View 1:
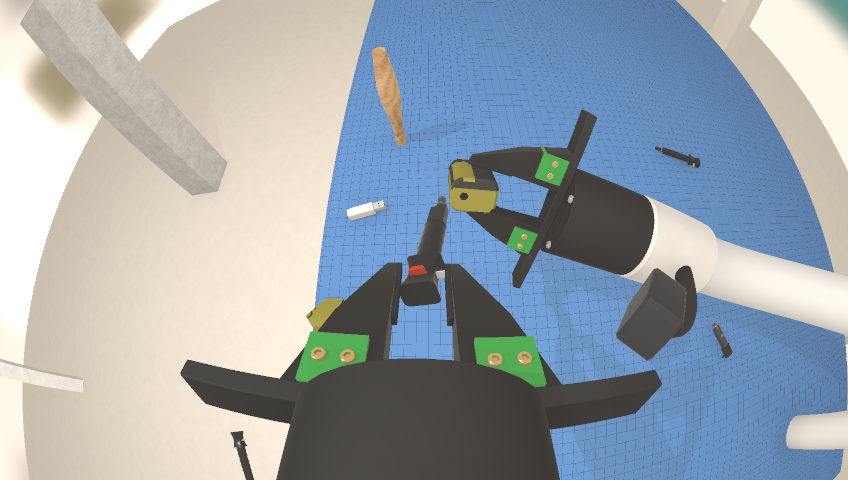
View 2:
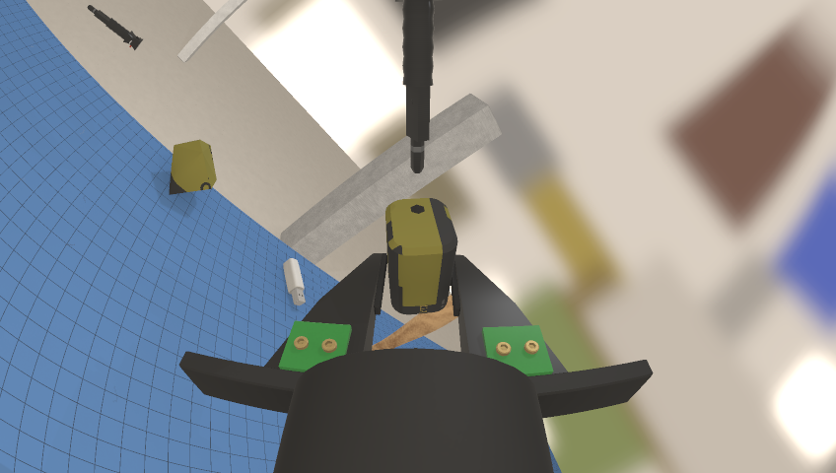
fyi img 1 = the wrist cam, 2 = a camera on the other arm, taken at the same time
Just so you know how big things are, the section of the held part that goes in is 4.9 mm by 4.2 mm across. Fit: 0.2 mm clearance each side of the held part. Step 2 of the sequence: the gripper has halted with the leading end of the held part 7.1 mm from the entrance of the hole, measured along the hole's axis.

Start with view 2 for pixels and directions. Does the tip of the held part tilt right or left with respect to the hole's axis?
Right

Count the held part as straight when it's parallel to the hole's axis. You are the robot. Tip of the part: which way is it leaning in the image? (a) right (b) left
a

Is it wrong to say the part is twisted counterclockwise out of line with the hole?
No

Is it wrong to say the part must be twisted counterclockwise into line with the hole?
Yes

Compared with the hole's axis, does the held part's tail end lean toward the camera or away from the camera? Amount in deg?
Away, 6.6°

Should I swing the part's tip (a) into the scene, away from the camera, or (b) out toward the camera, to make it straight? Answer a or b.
a

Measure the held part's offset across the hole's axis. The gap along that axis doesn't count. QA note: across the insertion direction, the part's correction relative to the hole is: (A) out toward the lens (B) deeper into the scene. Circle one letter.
A

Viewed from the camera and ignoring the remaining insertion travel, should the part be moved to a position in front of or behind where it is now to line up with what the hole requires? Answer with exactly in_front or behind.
in_front
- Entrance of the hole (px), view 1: (464, 196)
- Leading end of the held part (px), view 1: (442, 197)
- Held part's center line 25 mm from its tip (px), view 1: (437, 220)
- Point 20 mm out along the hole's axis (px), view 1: (466, 212)
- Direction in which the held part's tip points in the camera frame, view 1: [0.15, -0.55, 0.82]
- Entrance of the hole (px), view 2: (417, 209)
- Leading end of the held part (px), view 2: (417, 172)
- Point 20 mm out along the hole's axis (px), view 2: (419, 158)
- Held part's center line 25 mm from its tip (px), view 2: (417, 105)
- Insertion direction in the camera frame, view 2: [-0.03, 0.73, 0.68]
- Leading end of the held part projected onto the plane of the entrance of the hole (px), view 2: (416, 188)
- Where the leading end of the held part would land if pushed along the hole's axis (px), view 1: (442, 192)

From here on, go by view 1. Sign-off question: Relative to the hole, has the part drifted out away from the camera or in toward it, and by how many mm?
In toward the camera, 3.9 mm

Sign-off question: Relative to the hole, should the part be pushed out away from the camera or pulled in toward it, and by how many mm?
Out away from the camera, 3.9 mm
